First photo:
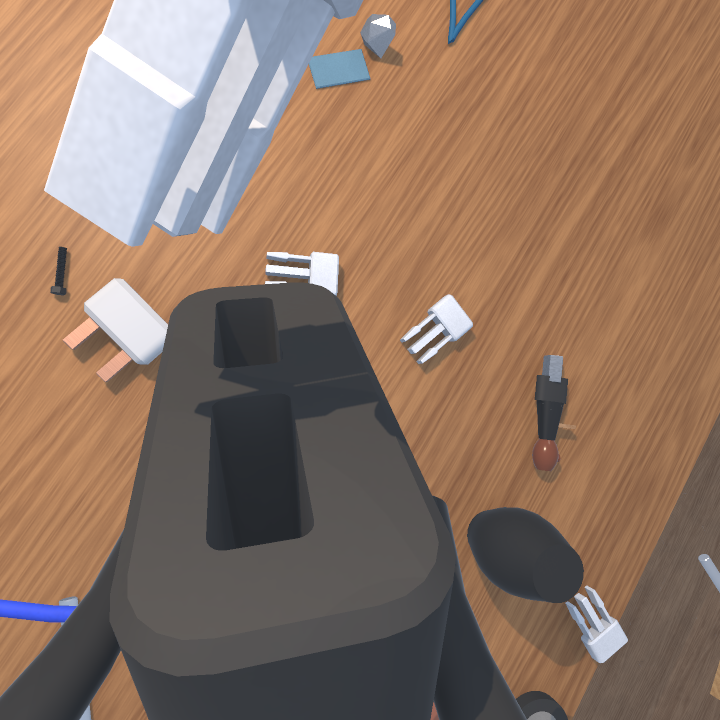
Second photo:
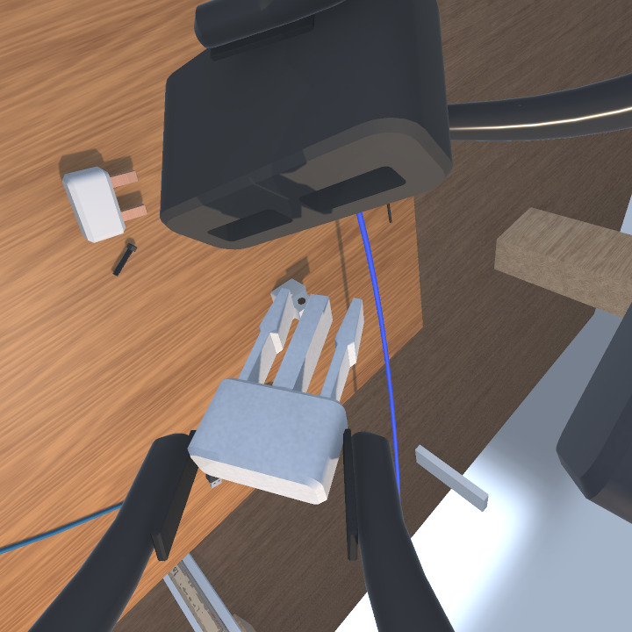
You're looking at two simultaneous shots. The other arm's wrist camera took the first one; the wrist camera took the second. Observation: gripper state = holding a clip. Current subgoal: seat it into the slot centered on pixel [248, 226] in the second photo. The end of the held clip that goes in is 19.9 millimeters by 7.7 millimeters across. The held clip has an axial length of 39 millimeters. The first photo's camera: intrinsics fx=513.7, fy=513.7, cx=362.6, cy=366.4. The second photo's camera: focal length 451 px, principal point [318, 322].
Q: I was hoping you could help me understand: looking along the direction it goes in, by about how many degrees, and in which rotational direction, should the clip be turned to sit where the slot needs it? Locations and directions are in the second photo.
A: 24° counterclockwise
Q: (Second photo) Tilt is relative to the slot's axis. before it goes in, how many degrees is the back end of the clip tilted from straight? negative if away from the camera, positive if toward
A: +26°
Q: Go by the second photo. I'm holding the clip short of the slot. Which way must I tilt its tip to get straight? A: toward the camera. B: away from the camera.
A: A
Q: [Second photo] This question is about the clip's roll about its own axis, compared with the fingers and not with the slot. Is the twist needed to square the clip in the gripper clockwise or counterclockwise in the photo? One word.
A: clockwise
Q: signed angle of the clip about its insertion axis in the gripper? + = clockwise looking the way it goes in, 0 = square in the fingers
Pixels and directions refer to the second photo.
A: -6°
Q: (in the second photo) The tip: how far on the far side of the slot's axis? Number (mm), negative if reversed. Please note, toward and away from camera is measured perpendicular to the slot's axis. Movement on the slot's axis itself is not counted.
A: -4
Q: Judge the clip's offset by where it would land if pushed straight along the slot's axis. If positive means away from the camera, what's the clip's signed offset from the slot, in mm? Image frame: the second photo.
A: -4 mm
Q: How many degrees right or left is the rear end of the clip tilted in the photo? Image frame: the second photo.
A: 20° left.
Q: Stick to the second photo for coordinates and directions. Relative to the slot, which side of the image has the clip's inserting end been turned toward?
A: Right
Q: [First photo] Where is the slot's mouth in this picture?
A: [246, 328]
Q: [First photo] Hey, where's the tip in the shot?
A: [149, 215]
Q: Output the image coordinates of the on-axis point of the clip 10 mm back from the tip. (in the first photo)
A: [195, 112]
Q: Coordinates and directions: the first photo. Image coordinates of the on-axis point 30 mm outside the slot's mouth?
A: [218, 80]
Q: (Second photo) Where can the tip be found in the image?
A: [322, 305]
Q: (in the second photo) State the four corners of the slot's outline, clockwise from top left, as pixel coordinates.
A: [204, 232], [270, 207], [295, 220], [231, 242]
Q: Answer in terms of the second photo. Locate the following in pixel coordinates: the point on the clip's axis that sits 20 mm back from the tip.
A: [292, 383]
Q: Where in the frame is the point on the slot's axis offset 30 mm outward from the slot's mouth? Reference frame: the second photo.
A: [248, 357]
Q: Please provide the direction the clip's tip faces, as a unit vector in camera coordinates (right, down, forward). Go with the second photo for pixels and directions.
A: [0.29, -0.76, 0.59]
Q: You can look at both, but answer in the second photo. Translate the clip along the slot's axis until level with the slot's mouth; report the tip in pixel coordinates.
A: [320, 219]
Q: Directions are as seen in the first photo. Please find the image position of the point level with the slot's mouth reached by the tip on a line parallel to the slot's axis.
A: [184, 393]
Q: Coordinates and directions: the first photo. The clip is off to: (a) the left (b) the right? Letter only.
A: a
